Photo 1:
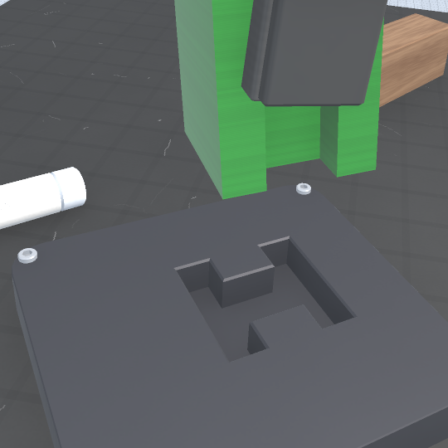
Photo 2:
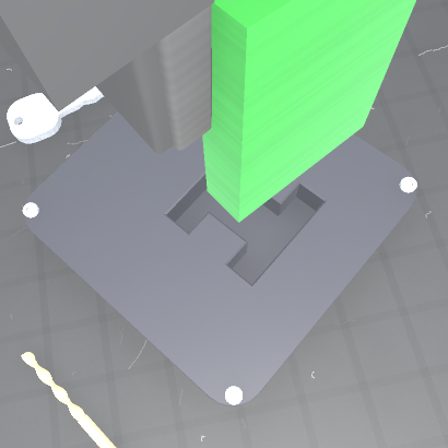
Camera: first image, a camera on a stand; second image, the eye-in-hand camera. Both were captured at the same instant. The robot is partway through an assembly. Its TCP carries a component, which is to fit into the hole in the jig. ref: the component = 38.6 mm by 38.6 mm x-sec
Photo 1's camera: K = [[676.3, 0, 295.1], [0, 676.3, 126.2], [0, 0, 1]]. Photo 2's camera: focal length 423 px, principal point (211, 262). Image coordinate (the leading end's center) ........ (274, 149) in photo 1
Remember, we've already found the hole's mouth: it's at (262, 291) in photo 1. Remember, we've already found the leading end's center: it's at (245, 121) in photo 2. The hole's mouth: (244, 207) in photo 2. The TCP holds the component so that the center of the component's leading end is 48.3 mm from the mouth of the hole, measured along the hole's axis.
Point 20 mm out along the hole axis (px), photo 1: (267, 237)
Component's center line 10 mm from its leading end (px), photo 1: (274, 114)
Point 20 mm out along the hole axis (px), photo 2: (245, 179)
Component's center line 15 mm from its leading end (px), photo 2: (248, 70)
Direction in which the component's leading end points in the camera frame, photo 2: [0.04, 0.40, 0.92]
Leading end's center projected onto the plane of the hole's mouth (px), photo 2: (244, 207)
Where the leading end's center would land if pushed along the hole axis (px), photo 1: (262, 291)
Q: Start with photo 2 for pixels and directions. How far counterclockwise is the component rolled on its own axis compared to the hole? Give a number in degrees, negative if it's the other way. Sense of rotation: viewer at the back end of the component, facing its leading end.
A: -8
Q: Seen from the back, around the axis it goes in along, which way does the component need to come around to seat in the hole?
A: Counterclockwise
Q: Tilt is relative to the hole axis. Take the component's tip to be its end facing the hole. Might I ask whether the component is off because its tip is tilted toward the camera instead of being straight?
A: Yes
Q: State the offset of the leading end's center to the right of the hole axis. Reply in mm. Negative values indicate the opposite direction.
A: 0.0
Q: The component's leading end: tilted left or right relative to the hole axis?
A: Left
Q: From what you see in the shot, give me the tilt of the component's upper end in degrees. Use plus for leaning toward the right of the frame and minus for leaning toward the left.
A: 2°
